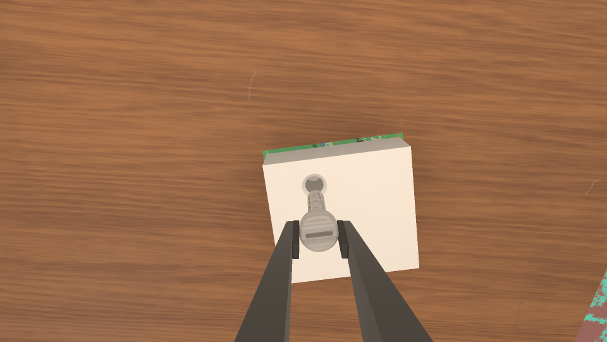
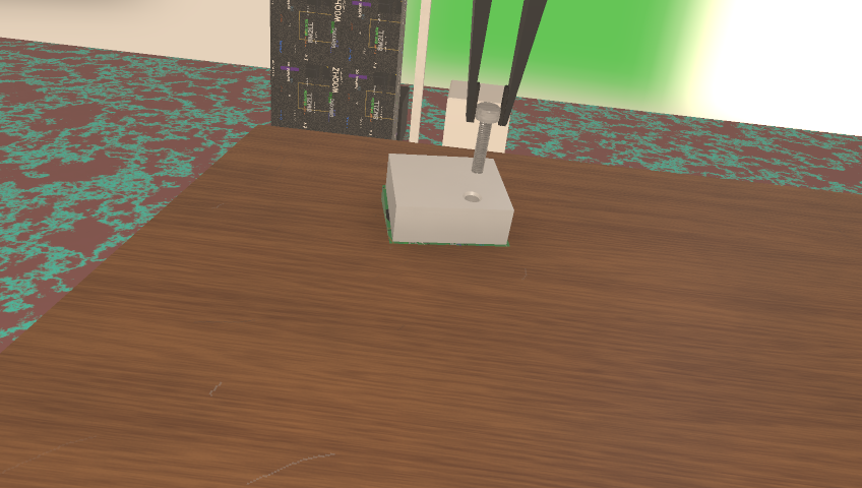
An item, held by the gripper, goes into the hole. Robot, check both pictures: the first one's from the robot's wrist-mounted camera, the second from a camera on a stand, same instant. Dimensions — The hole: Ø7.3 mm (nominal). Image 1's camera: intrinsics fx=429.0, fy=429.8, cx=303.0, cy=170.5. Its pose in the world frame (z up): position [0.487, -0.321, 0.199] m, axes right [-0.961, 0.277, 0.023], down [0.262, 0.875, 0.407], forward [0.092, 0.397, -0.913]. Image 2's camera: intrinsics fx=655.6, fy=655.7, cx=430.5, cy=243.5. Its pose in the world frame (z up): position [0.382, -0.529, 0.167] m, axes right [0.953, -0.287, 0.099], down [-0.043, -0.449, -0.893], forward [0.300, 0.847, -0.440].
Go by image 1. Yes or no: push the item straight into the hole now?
Yes. It's lined up and straight, so push it straight in.
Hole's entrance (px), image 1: (314, 186)
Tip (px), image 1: (315, 197)
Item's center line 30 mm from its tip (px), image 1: (318, 229)
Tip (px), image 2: (477, 171)
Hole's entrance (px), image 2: (472, 196)
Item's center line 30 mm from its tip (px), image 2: (487, 114)
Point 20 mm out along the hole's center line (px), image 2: (478, 161)
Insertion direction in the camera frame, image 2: [-0.12, 0.81, 0.58]
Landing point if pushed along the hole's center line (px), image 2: (472, 196)
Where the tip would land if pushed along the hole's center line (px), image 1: (314, 186)
